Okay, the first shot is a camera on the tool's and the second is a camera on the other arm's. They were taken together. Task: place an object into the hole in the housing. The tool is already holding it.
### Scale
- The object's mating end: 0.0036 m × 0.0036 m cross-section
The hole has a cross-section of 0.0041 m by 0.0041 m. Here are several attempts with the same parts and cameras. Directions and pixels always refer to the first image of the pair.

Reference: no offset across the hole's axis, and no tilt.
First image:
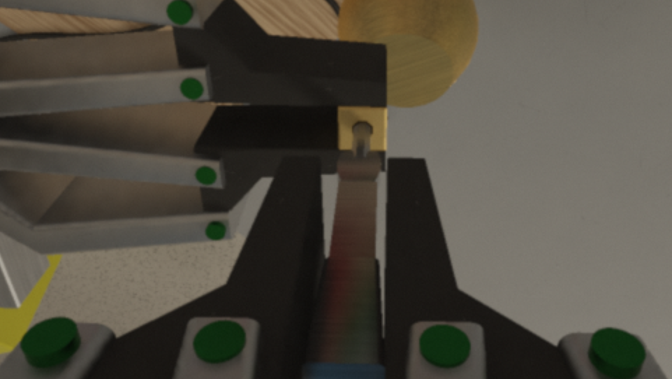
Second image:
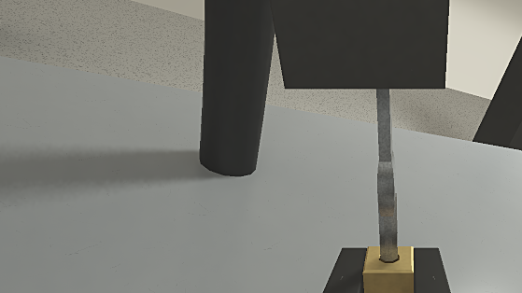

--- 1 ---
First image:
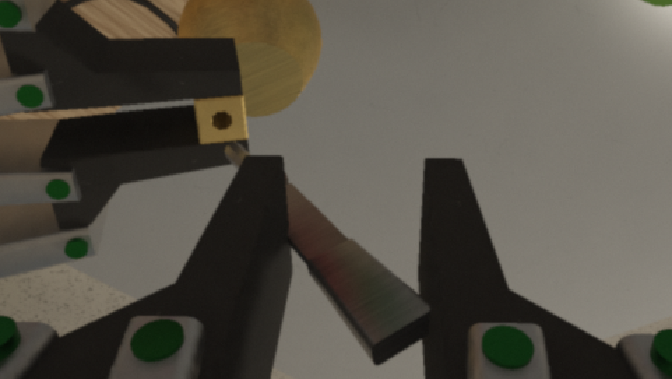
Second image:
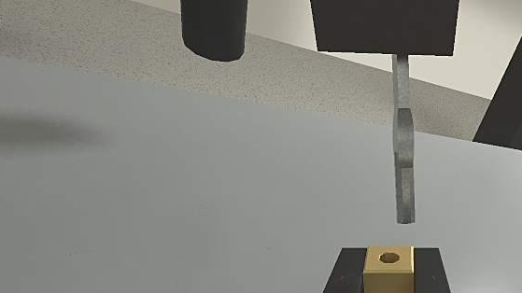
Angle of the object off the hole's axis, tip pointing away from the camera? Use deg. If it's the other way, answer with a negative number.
3

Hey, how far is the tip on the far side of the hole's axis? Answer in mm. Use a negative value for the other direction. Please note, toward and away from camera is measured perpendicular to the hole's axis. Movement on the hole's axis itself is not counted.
3

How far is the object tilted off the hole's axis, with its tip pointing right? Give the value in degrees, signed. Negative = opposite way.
-17

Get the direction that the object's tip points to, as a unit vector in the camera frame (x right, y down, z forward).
[-0.52, -0.38, 0.76]

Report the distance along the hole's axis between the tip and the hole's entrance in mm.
7 mm

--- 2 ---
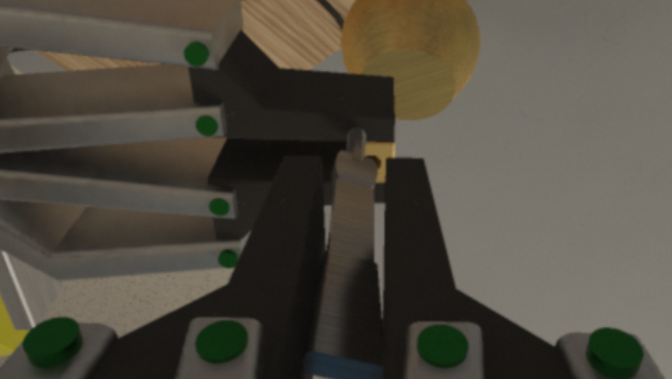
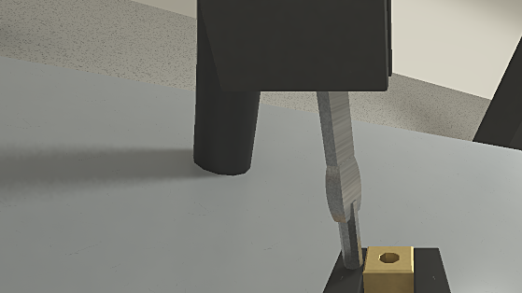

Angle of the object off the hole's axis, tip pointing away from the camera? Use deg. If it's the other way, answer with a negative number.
2

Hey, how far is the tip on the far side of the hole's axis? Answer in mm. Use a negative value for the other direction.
-7

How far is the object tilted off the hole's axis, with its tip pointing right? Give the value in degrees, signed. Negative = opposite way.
-1

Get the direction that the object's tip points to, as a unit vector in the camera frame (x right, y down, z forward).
[0.00, -0.48, 0.87]

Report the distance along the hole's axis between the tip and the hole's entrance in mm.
0 mm
